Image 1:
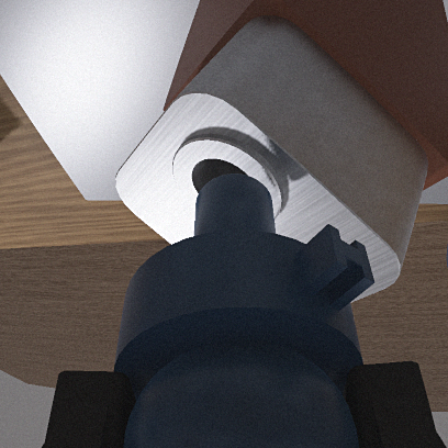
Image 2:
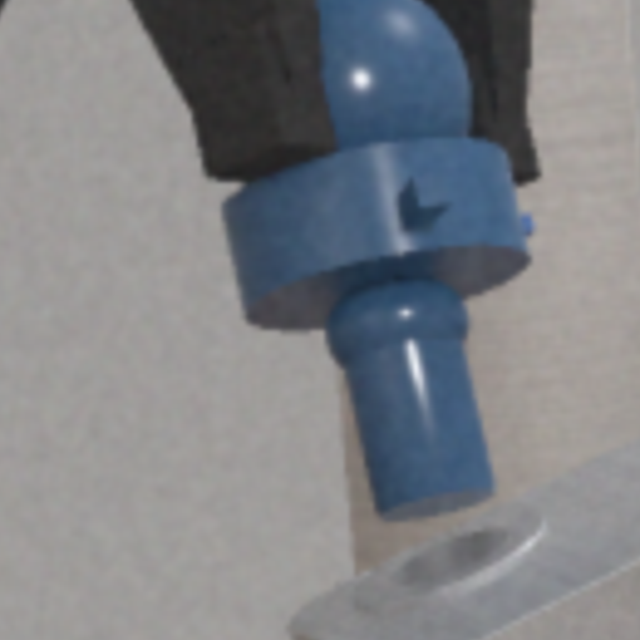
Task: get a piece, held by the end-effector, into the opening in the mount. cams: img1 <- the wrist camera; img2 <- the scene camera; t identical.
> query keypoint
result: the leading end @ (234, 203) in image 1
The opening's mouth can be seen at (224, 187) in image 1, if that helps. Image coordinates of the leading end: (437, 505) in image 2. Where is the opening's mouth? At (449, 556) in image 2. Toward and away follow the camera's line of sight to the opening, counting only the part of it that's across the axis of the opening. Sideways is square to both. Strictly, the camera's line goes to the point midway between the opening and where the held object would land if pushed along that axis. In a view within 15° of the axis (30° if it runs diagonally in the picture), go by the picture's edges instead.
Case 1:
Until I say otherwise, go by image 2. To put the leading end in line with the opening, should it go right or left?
left
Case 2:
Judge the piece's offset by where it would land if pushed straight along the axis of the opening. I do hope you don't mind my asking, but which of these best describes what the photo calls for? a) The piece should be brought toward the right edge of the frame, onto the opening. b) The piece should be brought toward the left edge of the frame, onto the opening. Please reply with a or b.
b
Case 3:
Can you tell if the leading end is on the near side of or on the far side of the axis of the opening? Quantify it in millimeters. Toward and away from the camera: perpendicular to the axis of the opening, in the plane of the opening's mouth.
far side, 5.2 mm
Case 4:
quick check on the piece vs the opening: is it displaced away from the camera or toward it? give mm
away from the camera, 5.2 mm
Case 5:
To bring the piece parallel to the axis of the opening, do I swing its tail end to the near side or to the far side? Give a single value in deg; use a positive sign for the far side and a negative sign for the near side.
-24
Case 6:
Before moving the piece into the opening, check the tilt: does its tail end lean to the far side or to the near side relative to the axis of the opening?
far side
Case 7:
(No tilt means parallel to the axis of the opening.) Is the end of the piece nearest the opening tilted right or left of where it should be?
left
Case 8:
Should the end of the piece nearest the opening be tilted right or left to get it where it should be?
right
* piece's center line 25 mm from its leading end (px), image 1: (236, 295)
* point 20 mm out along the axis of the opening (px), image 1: (180, 253)
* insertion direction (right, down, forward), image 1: [0.41, -0.67, 0.62]
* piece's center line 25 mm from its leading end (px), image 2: (395, 318)
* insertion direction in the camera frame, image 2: [0.32, 0.90, 0.31]
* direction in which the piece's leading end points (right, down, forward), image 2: [0.24, 0.96, -0.13]
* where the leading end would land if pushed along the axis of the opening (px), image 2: (453, 543)
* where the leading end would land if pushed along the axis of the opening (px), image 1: (244, 186)
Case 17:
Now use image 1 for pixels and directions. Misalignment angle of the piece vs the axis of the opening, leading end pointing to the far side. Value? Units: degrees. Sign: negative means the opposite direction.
+17
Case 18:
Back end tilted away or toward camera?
toward
